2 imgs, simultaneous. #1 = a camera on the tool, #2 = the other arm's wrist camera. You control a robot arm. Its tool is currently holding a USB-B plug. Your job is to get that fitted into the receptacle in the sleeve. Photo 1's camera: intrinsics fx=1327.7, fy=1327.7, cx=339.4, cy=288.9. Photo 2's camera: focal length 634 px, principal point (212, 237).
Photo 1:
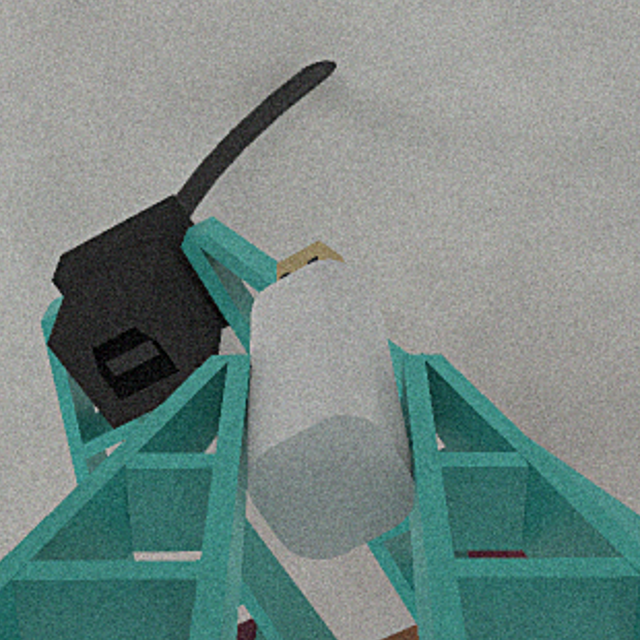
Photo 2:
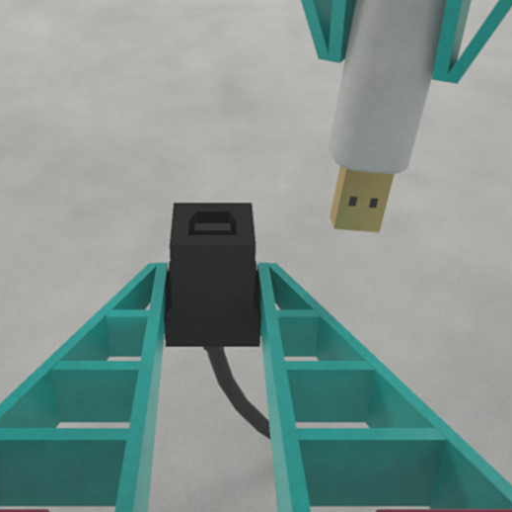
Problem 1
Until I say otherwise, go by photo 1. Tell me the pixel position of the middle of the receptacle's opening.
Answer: (131, 361)
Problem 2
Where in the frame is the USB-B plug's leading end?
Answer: (313, 276)
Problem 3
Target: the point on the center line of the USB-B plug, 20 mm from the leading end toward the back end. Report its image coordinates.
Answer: (320, 349)
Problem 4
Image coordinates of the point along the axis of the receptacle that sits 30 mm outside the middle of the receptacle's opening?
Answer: (93, 521)
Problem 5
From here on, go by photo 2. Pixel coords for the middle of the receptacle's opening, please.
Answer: (212, 222)
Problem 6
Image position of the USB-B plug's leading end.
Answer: (352, 221)
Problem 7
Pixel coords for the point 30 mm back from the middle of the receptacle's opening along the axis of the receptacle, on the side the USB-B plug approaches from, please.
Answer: (212, 57)
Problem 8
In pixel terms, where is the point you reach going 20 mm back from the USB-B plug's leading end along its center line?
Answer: (377, 113)
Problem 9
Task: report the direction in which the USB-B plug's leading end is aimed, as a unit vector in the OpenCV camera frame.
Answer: [-0.09, 0.86, 0.50]
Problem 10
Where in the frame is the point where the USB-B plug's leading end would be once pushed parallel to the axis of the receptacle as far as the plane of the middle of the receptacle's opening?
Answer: (351, 224)
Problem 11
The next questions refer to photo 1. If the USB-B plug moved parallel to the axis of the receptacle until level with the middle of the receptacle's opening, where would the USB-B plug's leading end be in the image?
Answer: (313, 273)
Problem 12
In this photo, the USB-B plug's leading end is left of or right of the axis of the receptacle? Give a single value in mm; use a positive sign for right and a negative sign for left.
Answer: 19.7
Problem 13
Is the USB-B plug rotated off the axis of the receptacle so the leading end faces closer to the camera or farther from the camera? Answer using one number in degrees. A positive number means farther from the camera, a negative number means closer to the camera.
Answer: 7
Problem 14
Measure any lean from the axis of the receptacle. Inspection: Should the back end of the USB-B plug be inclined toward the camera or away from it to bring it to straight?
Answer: The back end should be inclined 7° away from the camera.
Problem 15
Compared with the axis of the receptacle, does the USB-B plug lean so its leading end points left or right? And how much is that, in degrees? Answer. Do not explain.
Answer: 1° left
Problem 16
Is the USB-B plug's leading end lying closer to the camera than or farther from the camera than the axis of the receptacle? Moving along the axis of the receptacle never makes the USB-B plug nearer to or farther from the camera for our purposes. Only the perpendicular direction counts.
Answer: Closer
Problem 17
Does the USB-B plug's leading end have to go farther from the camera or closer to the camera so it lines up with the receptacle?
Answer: Farther
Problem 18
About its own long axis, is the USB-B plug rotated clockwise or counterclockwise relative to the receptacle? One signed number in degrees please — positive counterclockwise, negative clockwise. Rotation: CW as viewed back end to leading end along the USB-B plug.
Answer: 0
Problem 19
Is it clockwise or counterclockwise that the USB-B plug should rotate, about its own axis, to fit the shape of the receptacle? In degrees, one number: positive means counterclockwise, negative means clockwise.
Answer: 0
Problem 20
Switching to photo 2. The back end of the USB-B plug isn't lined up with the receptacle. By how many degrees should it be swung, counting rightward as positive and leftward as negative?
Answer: -5°
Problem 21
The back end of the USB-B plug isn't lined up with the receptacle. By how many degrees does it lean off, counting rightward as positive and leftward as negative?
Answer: +5°
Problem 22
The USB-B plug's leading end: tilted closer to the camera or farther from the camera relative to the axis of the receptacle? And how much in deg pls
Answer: 5° closer
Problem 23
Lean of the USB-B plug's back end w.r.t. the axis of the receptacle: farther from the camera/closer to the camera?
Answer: Farther
